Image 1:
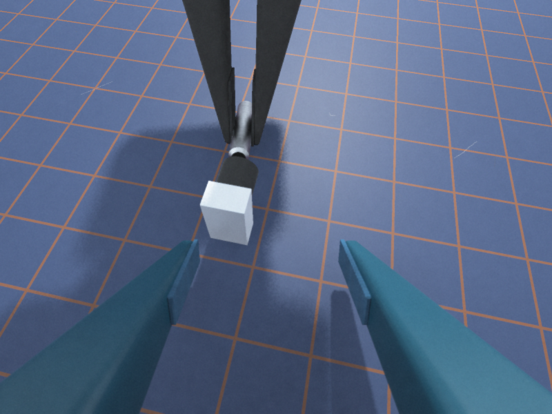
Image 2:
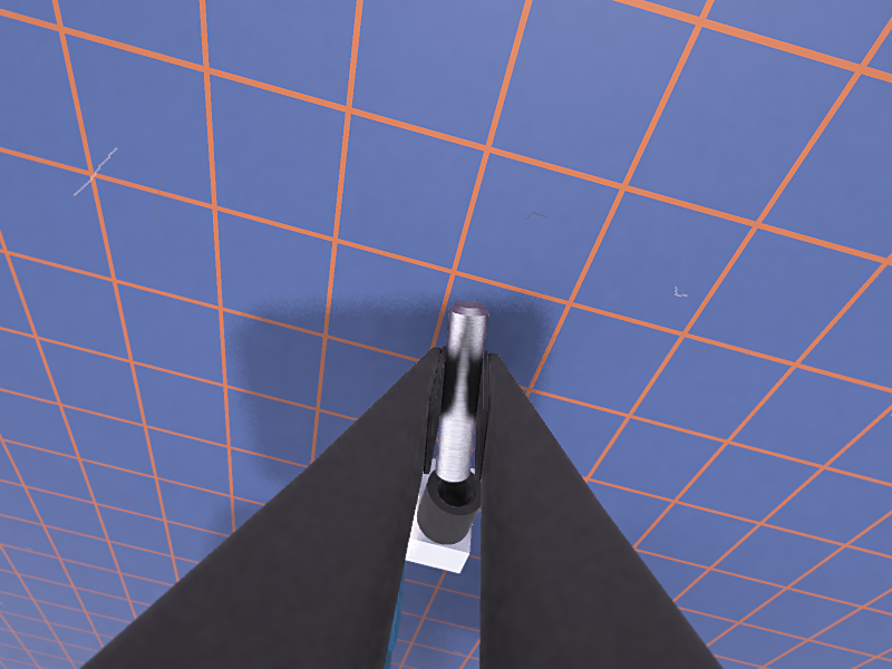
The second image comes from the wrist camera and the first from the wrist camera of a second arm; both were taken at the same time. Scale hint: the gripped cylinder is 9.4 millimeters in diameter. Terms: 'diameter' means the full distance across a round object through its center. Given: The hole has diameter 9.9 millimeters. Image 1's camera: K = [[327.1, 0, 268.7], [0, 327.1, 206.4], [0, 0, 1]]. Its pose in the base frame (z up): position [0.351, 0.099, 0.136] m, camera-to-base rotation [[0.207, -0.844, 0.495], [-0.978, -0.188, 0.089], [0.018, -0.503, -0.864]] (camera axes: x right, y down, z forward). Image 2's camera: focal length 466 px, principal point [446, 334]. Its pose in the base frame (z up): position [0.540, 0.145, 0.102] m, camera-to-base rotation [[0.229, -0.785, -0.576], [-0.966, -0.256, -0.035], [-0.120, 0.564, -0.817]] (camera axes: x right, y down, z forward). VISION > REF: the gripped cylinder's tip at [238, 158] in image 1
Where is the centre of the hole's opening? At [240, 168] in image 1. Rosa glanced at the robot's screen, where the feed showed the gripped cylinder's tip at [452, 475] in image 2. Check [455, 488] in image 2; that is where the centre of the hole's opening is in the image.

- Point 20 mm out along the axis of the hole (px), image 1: [251, 134]
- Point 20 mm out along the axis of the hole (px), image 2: [475, 441]
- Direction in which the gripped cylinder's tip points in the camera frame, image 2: [-0.08, 0.94, 0.32]
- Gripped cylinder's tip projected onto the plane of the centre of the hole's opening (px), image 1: [235, 167]
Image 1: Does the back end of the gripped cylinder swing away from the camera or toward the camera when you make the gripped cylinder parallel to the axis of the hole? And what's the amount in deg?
Toward, 18°
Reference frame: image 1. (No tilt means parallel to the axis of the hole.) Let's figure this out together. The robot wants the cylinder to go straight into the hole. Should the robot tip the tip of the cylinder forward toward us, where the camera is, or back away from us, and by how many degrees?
Back away from us, 18 degrees.
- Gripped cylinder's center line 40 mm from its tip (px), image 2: [466, 334]
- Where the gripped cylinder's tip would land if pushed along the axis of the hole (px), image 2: [447, 486]
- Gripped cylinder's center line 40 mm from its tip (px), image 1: [245, 114]
